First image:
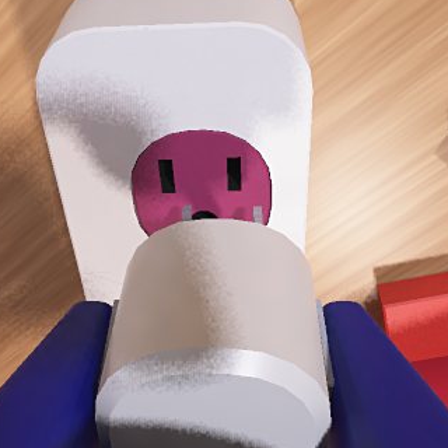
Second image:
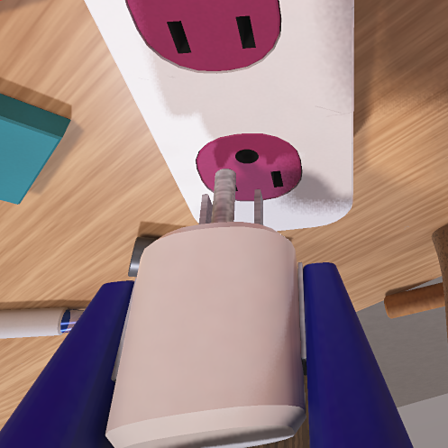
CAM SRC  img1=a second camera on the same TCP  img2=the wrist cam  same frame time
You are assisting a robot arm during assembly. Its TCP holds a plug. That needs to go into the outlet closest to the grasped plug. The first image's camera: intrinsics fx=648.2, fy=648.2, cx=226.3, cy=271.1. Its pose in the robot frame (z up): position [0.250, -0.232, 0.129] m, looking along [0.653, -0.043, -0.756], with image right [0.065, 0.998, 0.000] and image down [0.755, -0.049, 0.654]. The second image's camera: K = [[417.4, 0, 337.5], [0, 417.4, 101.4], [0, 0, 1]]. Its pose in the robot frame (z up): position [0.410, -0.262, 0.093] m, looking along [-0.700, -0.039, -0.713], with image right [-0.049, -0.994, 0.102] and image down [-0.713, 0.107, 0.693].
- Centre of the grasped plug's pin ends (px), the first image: (222, 242)
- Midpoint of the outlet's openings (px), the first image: (202, 198)
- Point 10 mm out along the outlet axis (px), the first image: (200, 229)
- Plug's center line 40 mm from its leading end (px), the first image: (215, 406)
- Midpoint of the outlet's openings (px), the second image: (250, 170)
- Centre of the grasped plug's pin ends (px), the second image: (230, 186)
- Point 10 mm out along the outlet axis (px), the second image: (248, 202)
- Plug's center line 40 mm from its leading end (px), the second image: (218, 379)
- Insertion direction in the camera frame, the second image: [-0.10, -0.69, 0.71]
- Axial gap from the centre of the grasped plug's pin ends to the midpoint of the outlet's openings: 7.9 mm
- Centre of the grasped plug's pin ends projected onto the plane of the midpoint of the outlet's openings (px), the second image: (232, 160)
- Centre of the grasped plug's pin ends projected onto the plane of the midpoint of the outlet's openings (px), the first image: (222, 217)

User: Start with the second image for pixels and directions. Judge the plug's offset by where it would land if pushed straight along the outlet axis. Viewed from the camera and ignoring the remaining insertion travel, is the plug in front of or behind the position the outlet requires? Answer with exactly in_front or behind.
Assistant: in_front

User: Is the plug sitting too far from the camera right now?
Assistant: No

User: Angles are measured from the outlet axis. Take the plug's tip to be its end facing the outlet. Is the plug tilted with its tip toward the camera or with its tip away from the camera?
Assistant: It's tilted 3° with its tip toward the camera.

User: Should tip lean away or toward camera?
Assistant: away

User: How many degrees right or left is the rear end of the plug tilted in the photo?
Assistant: 2° right.

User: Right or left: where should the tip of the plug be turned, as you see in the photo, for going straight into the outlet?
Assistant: right
